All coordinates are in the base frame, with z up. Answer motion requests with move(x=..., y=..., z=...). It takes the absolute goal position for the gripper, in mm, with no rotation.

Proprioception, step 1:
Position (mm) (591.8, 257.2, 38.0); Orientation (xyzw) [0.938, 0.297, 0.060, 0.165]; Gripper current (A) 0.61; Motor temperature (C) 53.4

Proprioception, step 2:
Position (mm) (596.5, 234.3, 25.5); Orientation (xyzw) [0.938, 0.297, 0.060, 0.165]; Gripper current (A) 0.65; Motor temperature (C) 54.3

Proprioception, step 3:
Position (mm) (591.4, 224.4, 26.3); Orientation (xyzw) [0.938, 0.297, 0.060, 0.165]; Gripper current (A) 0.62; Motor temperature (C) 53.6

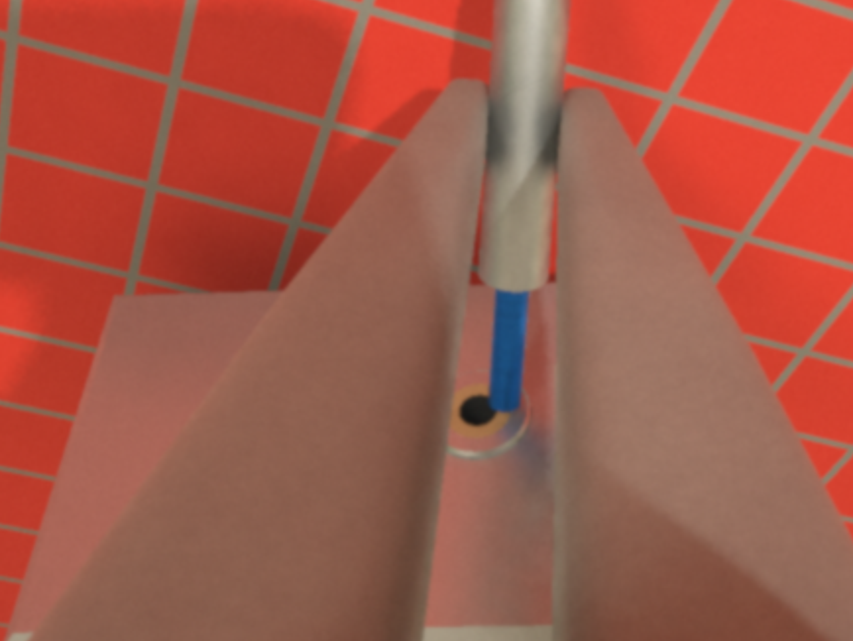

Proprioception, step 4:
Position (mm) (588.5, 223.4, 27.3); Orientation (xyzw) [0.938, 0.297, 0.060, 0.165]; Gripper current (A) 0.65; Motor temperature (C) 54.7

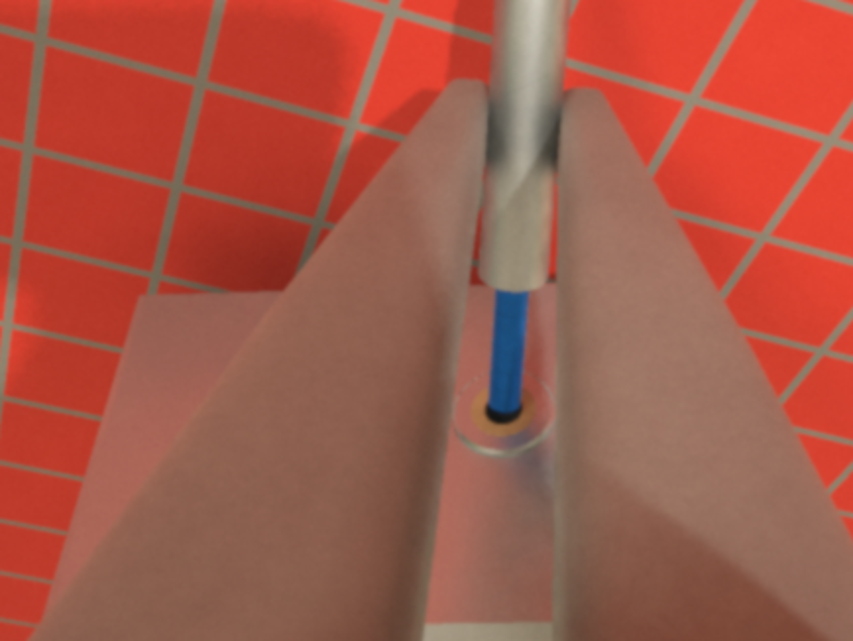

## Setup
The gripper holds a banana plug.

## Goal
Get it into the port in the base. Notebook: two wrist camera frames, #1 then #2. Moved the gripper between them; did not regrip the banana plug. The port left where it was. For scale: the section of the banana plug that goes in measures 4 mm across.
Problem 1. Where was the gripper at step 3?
(591.4, 224.4, 26.3)
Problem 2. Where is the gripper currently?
(588.5, 223.4, 27.3)
